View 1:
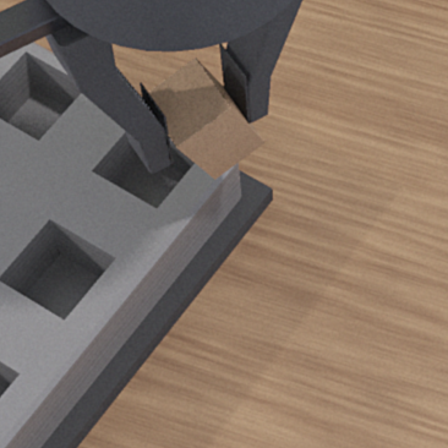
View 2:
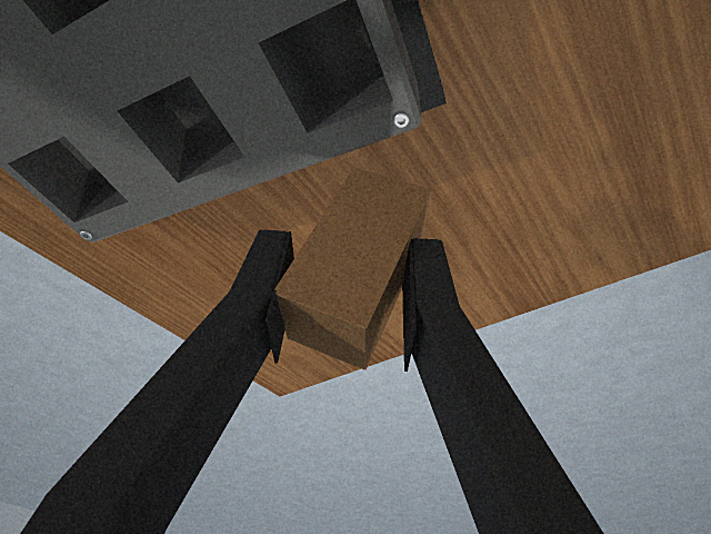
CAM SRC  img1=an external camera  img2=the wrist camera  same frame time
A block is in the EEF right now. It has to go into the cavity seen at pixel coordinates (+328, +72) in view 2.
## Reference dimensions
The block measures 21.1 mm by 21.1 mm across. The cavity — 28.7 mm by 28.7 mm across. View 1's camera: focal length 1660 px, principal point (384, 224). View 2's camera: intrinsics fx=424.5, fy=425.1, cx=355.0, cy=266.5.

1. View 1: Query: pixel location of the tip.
(223, 137)
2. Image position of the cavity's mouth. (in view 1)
(148, 161)
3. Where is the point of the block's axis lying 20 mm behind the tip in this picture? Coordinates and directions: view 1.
(206, 121)
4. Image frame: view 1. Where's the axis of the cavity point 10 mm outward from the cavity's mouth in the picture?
(145, 145)
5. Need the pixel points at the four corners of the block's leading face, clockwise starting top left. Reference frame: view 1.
(182, 132), (232, 95), (265, 142), (215, 179)
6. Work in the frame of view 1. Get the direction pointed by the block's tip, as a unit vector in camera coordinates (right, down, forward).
[0.19, 0.21, 0.96]
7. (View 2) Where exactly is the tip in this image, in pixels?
(390, 206)
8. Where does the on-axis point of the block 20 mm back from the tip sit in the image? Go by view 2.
(361, 260)
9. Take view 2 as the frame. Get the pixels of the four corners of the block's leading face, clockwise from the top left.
(354, 166), (432, 188), (422, 242), (355, 221)
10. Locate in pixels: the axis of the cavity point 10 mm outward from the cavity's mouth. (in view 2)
(324, 87)
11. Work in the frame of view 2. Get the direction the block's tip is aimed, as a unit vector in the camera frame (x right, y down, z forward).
[0.40, -0.75, 0.53]
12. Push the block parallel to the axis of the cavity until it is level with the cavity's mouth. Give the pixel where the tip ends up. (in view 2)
(390, 150)
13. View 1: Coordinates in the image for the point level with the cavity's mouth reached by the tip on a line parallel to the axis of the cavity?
(228, 183)
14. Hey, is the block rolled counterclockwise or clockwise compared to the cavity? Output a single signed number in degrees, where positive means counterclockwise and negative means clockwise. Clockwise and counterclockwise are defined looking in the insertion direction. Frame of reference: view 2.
-25
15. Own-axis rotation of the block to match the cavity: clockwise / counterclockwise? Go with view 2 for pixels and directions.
counterclockwise
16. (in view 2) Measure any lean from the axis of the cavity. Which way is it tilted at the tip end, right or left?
right
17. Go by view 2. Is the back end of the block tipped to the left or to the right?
left
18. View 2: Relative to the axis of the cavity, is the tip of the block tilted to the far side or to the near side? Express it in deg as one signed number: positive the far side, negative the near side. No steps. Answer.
-10
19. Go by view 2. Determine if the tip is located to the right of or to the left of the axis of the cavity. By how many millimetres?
21 mm right
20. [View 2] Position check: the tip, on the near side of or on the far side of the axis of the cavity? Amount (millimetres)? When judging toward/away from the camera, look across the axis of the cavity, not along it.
22 mm to the far side
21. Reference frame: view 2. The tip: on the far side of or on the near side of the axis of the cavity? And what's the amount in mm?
22 mm to the far side
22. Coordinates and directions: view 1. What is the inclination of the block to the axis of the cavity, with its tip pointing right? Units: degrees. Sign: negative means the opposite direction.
15
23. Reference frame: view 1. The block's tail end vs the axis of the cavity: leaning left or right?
left
